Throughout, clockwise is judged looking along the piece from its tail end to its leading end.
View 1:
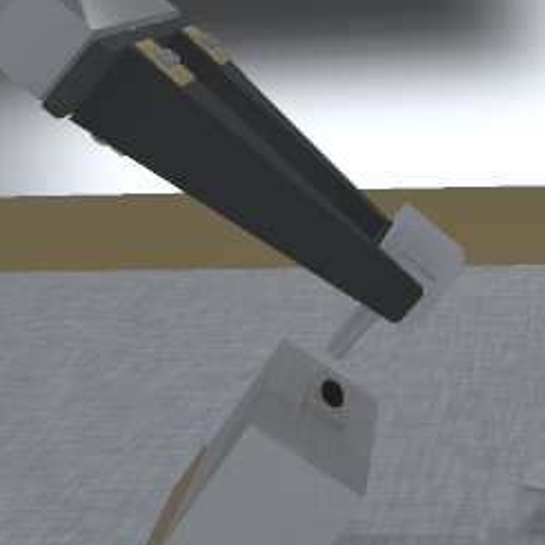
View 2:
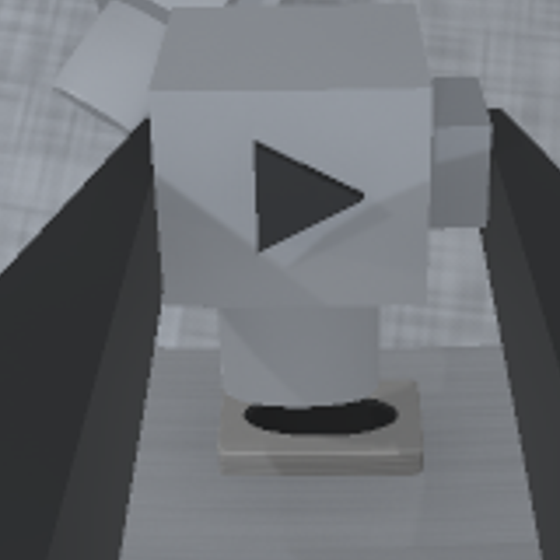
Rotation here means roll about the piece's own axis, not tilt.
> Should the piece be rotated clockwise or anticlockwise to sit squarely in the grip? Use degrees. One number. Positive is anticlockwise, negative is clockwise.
0
